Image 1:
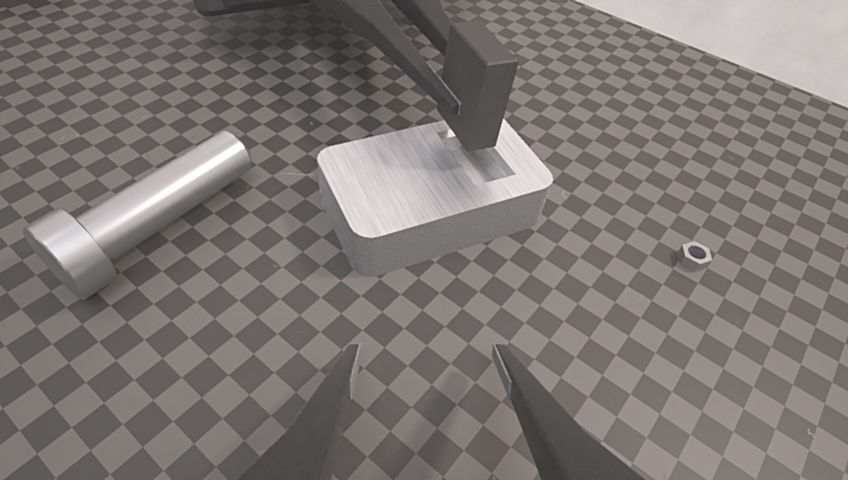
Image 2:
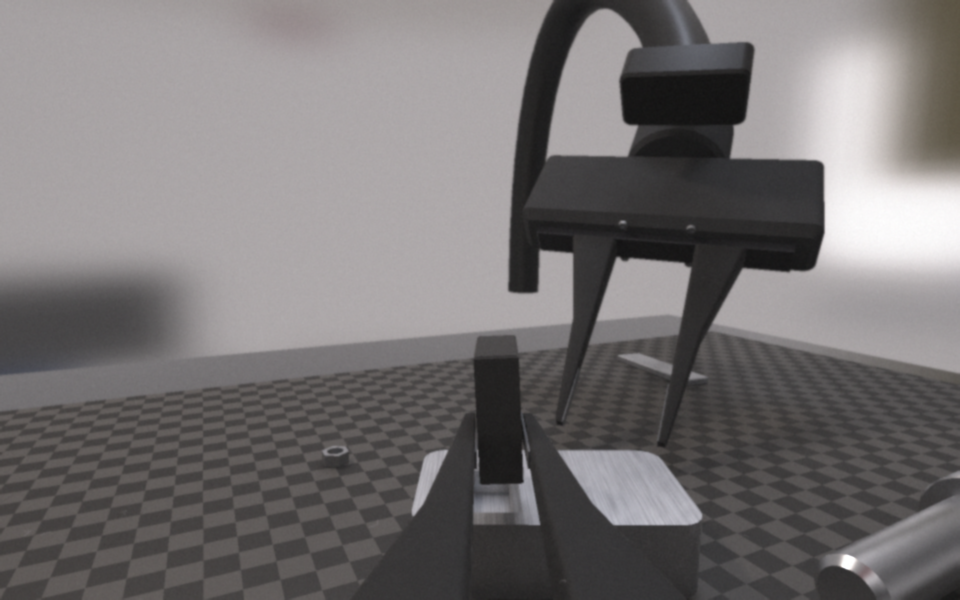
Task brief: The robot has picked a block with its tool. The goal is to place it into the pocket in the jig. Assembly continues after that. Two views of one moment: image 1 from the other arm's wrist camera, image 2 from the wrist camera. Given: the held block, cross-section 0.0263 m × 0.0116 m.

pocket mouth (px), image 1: (475, 153)
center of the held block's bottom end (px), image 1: (464, 128)
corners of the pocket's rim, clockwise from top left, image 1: (443, 134), (473, 127), (509, 172), (477, 180)
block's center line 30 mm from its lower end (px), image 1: (481, 54)
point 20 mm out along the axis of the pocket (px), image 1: (483, 108)
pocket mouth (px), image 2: (489, 485)
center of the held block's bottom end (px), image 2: (501, 464)
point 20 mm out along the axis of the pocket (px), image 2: (490, 420)
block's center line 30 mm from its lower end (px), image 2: (496, 361)
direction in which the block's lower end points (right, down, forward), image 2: [0.05, 0.99, 0.15]
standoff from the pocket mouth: 9 mm
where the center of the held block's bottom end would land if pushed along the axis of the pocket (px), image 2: (501, 492)
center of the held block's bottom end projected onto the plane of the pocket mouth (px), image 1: (461, 147)
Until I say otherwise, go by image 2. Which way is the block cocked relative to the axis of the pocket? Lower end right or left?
right
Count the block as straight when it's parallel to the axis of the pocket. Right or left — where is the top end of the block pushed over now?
It is pushed over to the left.
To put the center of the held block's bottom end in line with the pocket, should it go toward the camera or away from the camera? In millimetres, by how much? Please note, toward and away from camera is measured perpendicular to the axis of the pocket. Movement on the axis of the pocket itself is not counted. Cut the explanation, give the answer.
away, 5 mm
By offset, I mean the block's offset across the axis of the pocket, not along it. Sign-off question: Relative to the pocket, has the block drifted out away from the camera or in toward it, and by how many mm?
In toward the camera, 5 mm
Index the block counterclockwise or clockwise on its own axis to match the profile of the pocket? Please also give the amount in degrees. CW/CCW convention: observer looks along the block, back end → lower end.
counterclockwise, 2°
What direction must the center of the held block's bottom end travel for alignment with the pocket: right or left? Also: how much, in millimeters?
left, 3 mm
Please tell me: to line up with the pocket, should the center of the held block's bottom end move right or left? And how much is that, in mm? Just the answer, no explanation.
left, 3 mm
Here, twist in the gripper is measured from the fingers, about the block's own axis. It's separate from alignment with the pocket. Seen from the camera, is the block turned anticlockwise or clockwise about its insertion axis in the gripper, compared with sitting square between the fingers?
Clockwise
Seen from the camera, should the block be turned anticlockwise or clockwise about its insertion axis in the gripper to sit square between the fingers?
Anticlockwise
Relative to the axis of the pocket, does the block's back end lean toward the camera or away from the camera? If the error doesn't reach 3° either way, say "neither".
neither
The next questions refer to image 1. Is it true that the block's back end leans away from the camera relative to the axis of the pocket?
yes
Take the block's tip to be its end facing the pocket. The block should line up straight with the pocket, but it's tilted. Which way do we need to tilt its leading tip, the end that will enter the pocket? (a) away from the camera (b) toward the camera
a
